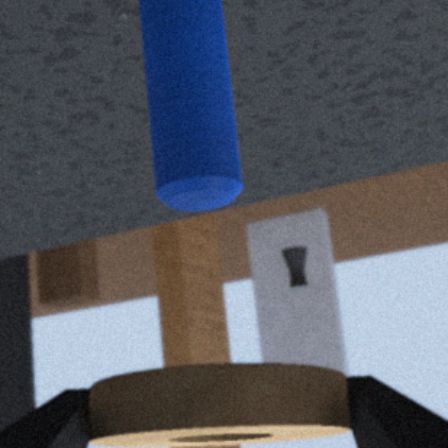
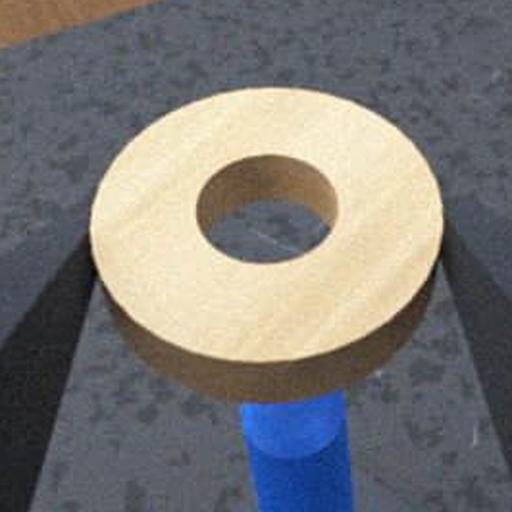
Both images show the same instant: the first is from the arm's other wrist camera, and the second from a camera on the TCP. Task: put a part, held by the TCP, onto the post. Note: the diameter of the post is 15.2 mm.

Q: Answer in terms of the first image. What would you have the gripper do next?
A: Tilt the part's back end 4° right and 5° to the far side, pivoting on its leading end. Then slide it straight on.
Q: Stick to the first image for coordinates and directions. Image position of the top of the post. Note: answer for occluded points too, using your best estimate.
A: (200,200)
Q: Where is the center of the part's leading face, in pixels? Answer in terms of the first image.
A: (219,383)
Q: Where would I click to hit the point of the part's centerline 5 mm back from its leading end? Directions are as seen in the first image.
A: (220,414)
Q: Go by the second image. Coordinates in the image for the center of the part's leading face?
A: (269,252)
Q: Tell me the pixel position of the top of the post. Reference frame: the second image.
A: (291,403)
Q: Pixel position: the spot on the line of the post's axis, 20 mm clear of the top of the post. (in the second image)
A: (278,312)
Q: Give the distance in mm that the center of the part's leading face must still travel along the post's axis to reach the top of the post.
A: 32 mm
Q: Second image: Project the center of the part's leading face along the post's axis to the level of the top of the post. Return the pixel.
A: (291,404)
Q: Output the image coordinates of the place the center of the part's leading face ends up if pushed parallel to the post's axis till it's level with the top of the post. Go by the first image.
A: (200,200)
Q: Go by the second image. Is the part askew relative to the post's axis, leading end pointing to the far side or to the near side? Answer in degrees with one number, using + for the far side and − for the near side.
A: 5
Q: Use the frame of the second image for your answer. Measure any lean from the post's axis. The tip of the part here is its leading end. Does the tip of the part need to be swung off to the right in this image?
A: Yes.
